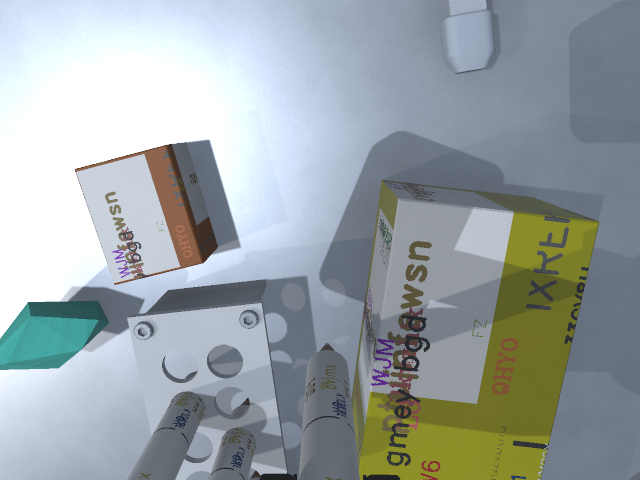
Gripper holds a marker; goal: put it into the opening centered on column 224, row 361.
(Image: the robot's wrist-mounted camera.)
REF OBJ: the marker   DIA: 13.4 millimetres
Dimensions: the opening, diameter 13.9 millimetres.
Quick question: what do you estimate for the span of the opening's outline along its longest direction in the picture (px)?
36 px
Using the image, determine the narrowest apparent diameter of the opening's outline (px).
33 px
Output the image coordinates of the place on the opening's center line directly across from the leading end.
(221, 368)
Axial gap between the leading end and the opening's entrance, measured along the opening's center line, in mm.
6 mm
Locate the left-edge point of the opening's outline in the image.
(207, 357)
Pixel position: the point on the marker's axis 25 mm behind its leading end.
(327, 373)
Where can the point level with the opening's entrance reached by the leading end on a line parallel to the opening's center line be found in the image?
(327, 338)
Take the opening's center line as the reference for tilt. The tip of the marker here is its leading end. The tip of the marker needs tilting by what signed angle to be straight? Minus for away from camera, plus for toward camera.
+2°
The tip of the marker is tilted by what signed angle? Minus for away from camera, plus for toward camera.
-2°
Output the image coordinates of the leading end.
(327, 344)
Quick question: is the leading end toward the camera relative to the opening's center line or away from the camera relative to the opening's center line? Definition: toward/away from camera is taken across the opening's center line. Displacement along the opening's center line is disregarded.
Toward
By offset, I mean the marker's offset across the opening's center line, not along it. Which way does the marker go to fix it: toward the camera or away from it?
Away from the camera, 19 mm.
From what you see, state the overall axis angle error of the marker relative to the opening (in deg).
2 degrees
